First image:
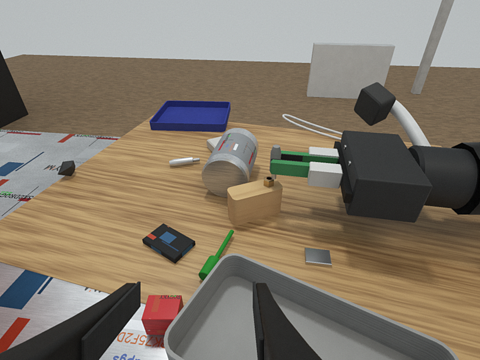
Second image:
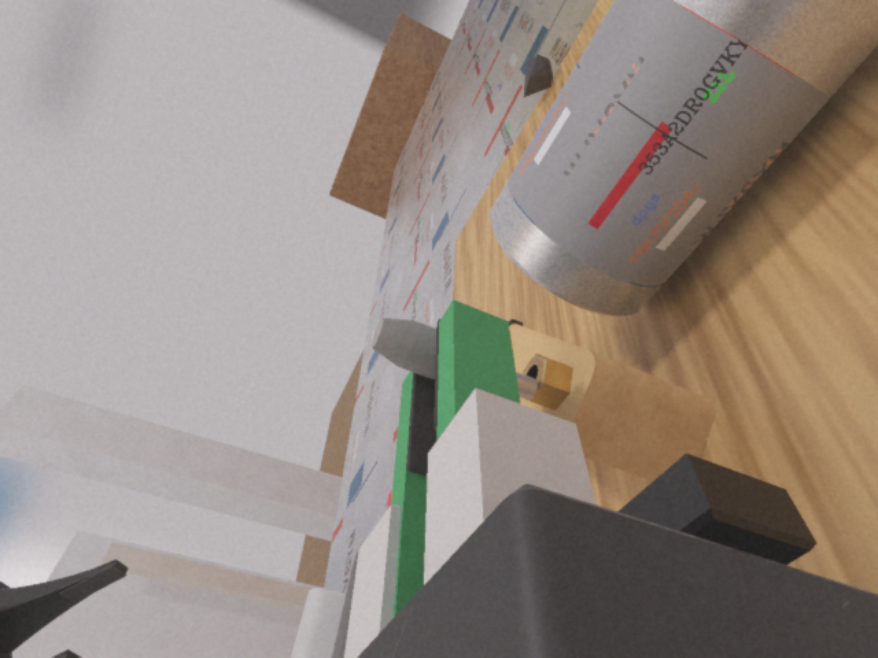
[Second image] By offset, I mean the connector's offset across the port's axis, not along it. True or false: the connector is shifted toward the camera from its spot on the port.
True
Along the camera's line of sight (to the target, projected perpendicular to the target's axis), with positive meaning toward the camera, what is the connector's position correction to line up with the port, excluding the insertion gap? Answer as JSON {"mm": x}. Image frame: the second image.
{"mm": -4.2}
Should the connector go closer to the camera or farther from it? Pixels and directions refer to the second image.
Farther
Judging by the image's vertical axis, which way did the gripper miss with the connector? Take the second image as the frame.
Down
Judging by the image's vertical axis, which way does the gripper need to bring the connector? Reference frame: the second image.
Up
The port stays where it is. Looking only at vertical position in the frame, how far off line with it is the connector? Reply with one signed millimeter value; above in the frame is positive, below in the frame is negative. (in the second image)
-3.1 mm
